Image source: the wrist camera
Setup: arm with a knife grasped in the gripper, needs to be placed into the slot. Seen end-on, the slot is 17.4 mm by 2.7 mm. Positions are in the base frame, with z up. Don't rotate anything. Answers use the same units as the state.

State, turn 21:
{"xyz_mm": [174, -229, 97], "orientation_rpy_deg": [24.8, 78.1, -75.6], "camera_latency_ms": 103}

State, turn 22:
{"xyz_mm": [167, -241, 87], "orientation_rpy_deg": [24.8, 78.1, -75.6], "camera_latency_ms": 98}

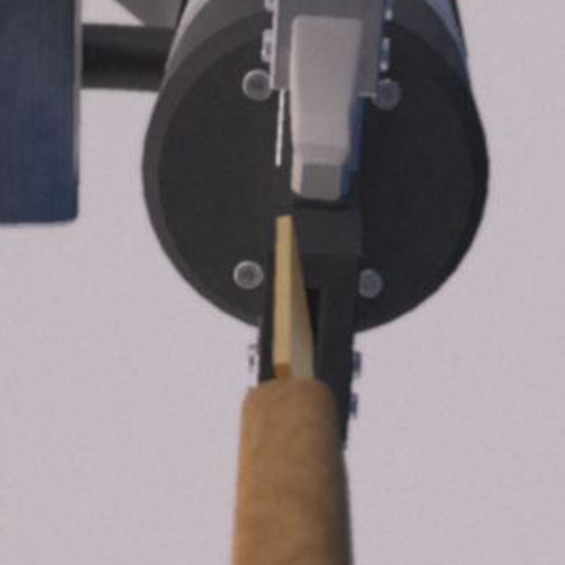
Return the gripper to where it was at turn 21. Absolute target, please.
[174, -229, 97]
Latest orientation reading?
[24.8, 78.1, -75.6]
